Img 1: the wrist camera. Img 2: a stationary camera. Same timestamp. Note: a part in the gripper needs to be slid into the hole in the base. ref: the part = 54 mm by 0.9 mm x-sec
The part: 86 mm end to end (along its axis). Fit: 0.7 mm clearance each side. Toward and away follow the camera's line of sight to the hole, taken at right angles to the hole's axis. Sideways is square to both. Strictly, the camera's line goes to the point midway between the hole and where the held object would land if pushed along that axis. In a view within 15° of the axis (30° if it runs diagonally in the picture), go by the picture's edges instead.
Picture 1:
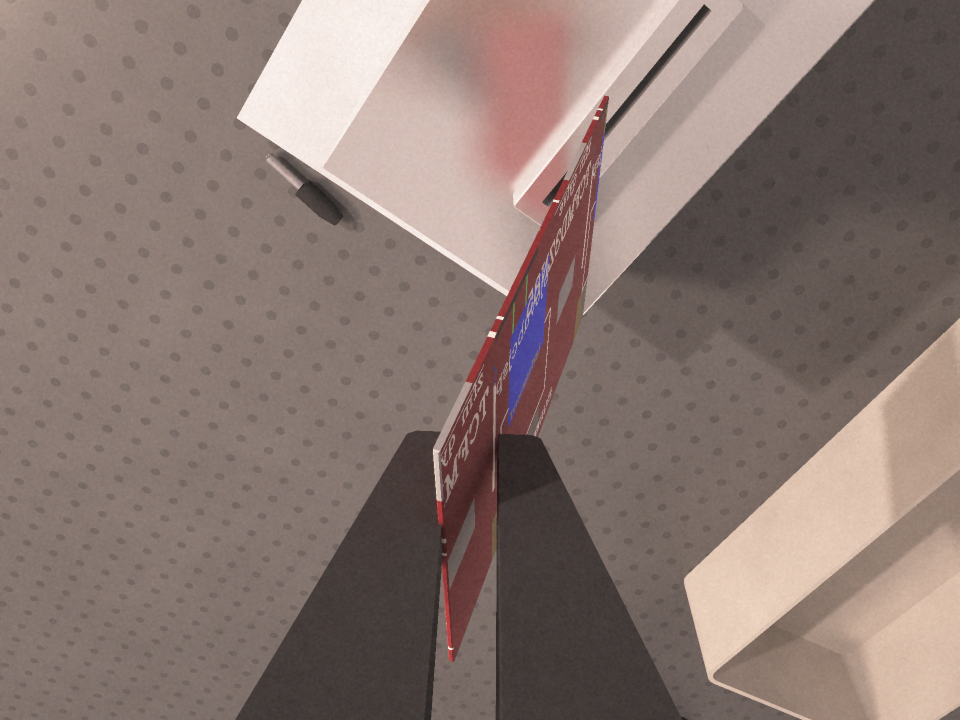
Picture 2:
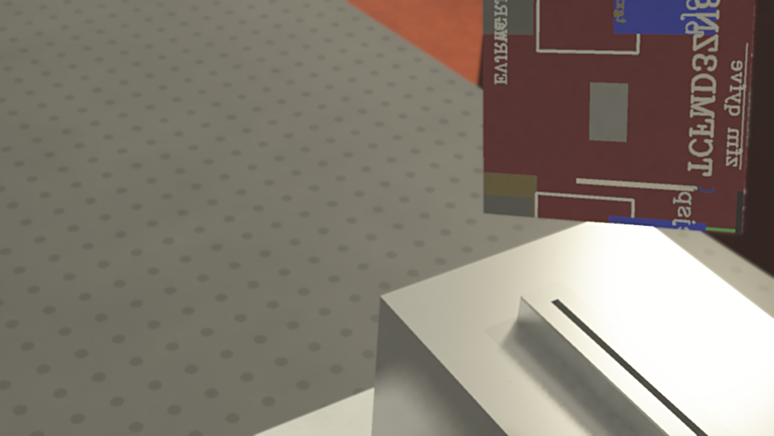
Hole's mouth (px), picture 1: (621, 112)
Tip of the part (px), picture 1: (592, 218)
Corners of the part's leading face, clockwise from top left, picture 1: (603, 102), (608, 102), (583, 311), (579, 310)
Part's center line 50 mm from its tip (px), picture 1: (522, 388)
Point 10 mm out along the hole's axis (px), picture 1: (627, 125)
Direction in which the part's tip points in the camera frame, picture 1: [0.32, -0.68, 0.66]
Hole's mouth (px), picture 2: (634, 373)
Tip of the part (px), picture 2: (607, 223)
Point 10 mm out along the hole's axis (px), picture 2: (643, 338)
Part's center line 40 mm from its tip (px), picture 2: (611, 29)
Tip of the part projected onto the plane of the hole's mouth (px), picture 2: (584, 331)
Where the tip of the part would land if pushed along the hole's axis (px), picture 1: (579, 168)
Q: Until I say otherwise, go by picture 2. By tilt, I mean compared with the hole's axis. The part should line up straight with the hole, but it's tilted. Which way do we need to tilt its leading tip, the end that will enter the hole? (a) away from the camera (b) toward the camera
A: a
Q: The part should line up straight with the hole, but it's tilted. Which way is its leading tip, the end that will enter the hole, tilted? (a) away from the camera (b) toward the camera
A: b
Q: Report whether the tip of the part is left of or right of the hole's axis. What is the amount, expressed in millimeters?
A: Left, 12.5 mm
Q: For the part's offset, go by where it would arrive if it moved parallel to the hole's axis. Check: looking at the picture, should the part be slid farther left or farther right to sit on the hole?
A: Farther right
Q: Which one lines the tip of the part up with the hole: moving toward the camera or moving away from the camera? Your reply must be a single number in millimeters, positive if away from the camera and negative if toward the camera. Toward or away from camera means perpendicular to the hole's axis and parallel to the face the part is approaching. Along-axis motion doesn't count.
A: -9.6
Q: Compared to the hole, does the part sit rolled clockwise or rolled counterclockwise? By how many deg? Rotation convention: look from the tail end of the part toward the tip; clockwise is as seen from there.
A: Counterclockwise, 34.1 deg
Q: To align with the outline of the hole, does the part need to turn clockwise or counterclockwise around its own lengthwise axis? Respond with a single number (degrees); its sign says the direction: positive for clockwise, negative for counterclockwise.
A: 34.1
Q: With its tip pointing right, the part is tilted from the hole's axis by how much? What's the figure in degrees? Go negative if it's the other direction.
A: 10.4
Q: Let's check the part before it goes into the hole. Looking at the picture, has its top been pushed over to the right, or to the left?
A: Left
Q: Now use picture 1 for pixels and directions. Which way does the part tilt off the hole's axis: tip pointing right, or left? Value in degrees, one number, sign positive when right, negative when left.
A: 21.4
